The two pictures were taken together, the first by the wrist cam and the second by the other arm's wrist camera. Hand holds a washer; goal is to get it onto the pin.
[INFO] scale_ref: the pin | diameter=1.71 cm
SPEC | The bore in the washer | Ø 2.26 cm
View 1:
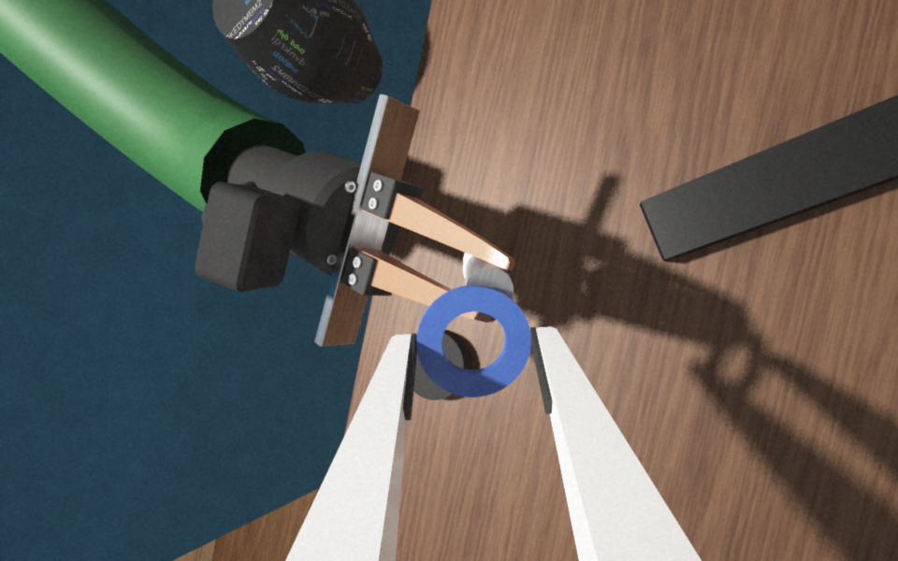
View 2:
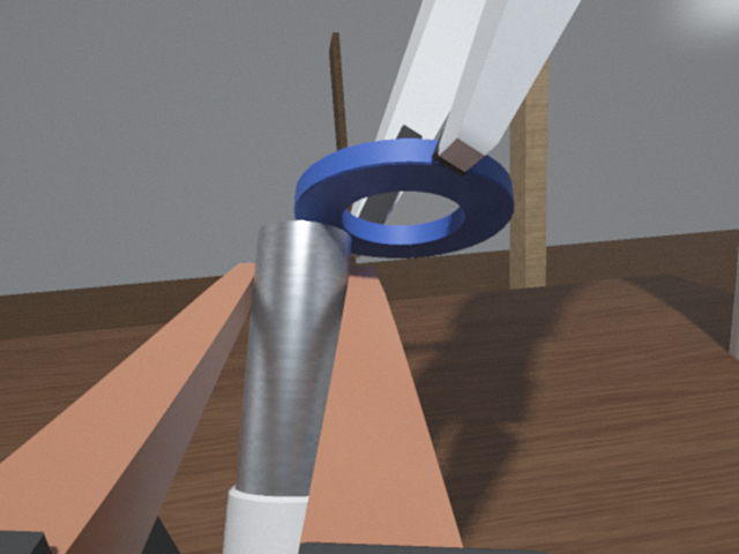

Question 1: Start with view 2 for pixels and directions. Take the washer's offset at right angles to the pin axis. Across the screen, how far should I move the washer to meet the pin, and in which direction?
18 mm to the left
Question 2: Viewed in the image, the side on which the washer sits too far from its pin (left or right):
Right
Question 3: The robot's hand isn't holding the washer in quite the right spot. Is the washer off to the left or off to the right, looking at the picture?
It's off to the right.
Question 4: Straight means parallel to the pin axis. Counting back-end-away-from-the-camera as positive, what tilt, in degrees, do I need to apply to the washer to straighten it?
-4 degrees
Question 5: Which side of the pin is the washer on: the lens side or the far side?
the lens side
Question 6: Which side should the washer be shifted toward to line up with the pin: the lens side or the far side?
the far side
